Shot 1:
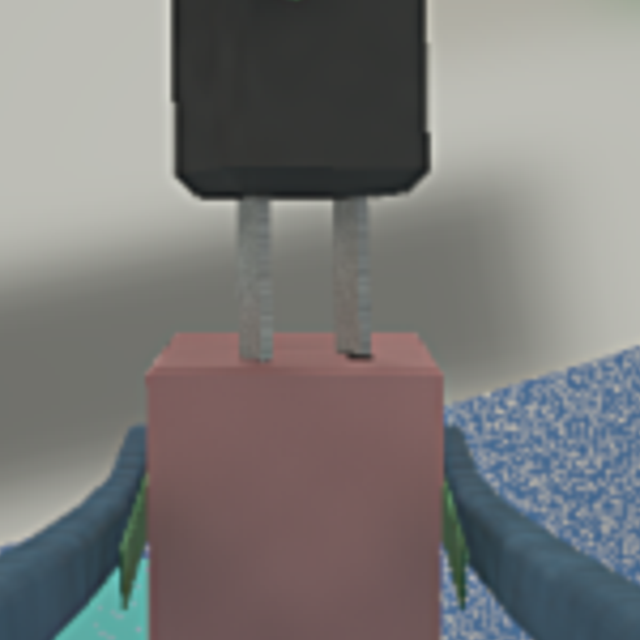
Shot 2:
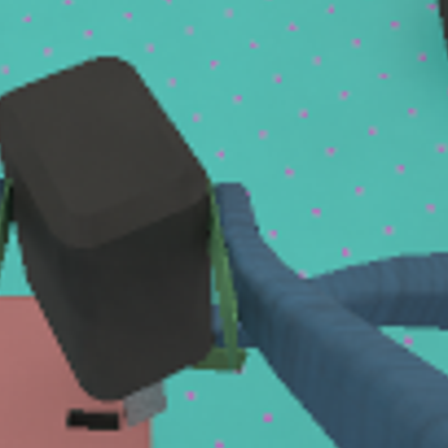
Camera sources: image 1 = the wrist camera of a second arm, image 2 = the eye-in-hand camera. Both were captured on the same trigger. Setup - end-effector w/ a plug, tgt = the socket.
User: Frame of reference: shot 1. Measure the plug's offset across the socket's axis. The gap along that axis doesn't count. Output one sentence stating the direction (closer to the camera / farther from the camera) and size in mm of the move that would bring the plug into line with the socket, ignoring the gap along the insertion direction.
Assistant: Move it 4.9 mm farther from the camera.
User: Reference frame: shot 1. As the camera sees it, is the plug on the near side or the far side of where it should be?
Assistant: the near side
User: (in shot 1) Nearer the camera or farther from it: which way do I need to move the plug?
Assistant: Farther from it.
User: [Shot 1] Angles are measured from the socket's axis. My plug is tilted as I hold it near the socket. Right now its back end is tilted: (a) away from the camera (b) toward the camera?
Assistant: a
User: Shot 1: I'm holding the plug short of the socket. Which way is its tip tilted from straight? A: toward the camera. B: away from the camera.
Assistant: A
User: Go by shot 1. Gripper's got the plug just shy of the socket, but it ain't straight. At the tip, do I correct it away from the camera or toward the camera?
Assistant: Away
